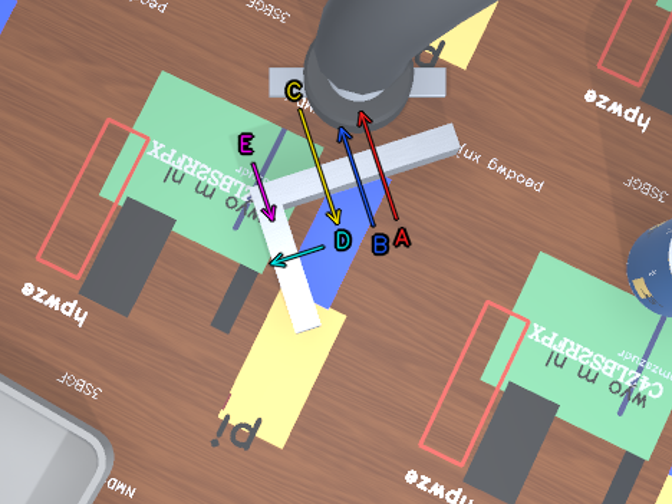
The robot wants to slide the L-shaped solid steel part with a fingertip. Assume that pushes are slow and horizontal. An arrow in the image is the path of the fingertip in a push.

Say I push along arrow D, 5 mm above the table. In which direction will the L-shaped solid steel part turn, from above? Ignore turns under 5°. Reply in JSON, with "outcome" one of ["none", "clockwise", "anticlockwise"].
{"outcome": "clockwise"}

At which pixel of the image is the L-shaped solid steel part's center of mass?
(330, 207)

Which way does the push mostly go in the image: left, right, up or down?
left

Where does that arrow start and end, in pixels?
From (322, 247) to (271, 263)
